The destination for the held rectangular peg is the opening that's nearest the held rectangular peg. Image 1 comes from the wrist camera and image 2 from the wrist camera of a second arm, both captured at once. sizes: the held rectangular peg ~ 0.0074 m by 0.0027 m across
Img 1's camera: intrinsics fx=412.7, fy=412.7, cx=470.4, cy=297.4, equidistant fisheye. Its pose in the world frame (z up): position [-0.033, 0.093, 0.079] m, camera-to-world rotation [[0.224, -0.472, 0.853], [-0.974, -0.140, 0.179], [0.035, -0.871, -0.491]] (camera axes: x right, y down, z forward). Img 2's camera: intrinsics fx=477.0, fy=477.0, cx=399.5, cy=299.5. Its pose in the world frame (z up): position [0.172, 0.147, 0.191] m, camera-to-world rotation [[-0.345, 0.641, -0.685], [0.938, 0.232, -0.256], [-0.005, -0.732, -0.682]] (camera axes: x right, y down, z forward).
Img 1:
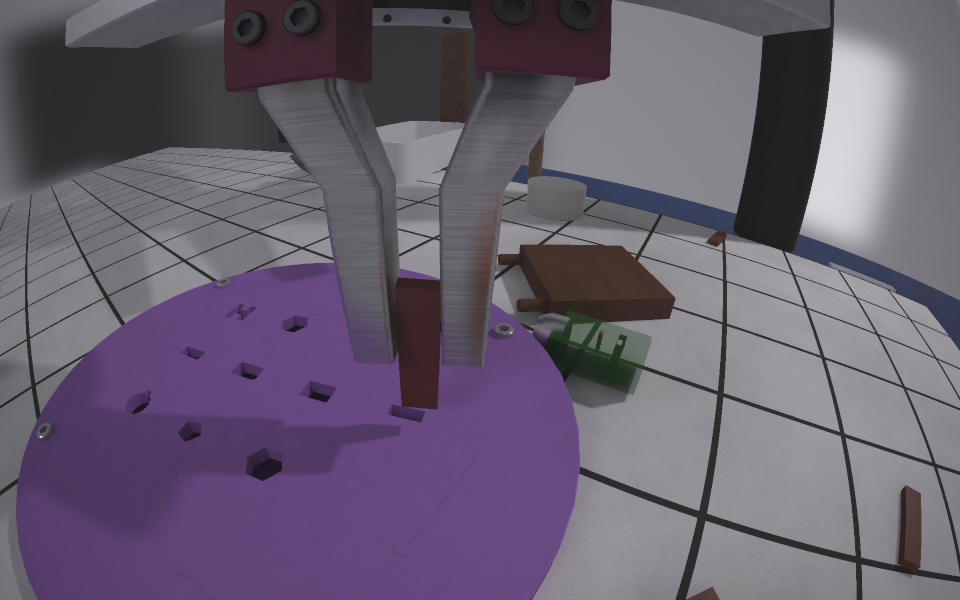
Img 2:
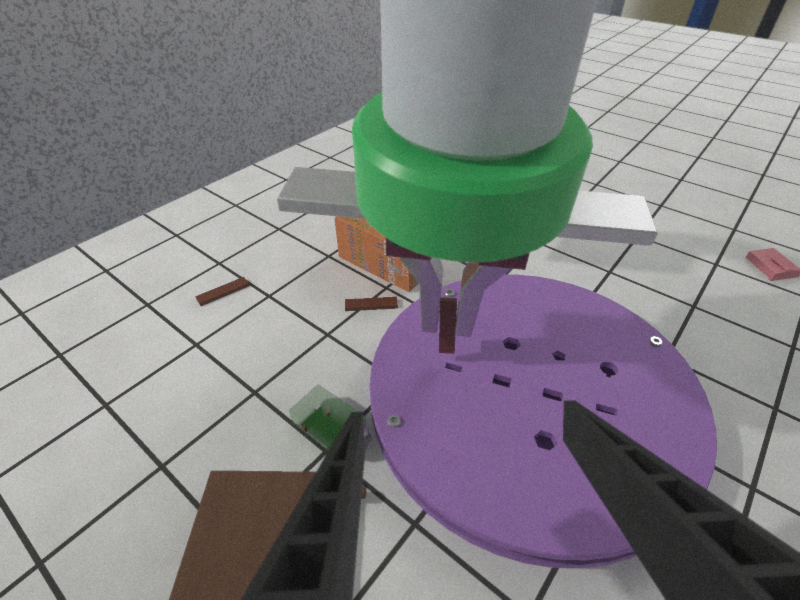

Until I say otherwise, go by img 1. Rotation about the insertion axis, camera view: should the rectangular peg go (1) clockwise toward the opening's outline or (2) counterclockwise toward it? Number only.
1

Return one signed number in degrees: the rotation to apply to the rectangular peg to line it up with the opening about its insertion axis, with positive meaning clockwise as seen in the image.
12

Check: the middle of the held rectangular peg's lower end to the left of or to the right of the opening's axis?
Right

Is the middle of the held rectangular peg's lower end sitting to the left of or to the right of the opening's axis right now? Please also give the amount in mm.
Right, 3 mm

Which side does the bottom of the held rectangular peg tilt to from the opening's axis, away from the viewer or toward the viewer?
Away

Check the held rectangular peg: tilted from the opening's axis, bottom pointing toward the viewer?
No

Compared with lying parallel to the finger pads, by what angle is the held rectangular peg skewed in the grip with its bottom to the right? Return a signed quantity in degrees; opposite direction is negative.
-4

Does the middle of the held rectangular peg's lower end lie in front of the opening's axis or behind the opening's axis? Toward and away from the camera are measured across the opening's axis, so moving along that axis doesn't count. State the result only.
In front

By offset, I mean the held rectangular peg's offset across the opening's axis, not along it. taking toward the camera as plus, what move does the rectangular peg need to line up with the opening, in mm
-4 mm
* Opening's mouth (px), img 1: (406, 413)
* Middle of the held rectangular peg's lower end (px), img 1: (420, 403)
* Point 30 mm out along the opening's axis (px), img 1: (397, 296)
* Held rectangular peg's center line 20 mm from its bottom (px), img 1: (419, 331)
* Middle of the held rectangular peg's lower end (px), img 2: (446, 351)
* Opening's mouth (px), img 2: (453, 367)
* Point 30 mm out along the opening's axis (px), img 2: (458, 323)
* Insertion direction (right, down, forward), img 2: [0.01, 0.73, 0.68]
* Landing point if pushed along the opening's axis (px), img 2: (445, 360)
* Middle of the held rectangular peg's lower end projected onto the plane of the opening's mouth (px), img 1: (421, 425)
